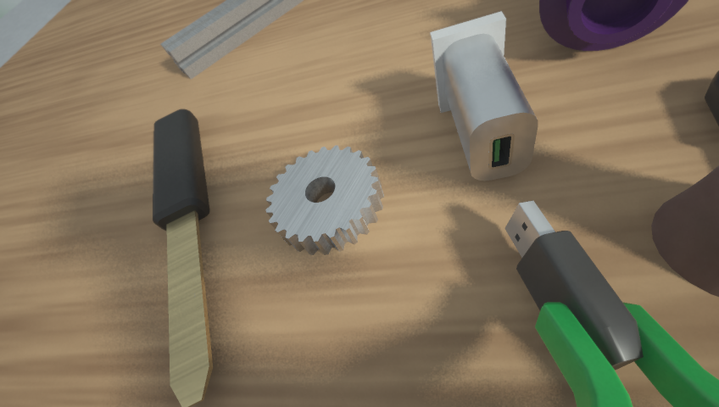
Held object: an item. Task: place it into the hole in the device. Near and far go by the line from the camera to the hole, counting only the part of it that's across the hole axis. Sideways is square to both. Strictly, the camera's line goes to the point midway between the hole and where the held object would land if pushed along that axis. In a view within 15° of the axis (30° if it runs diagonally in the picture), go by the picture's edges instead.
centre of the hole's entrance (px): (501, 152)
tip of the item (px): (518, 214)
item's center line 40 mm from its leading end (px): (611, 360)
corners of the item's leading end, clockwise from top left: (518, 202), (533, 199), (517, 225), (504, 228)
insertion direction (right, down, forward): [-0.04, -0.81, 0.59]
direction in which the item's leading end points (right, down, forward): [-0.20, -0.76, 0.62]
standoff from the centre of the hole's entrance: 19.7 mm
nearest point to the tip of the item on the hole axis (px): (521, 204)
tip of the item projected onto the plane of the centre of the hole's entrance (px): (498, 163)
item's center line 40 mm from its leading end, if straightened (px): (577, 366)
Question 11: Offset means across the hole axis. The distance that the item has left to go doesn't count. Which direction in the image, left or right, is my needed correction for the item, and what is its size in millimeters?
Right, 1.9 mm
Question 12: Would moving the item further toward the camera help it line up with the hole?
Yes
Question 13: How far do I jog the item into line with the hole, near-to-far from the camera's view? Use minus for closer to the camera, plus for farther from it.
-4.8 mm
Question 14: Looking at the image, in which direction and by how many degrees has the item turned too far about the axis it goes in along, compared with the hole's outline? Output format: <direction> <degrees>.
clockwise 16
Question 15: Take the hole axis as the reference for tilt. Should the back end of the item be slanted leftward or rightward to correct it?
It should be slanted leftward.
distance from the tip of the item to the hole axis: 5.2 mm
